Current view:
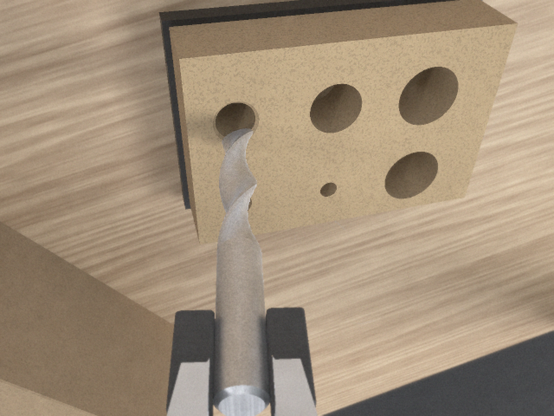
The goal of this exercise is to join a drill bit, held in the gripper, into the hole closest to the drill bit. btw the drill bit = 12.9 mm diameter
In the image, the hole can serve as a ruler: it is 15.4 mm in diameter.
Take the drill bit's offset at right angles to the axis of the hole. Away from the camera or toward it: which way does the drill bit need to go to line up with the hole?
toward

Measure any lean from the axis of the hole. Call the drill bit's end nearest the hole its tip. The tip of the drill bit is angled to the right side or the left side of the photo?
It is angled to the right side.

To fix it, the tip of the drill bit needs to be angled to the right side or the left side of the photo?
It needs to be angled to the left side.

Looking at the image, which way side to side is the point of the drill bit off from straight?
Right

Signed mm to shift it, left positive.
-1.7 mm
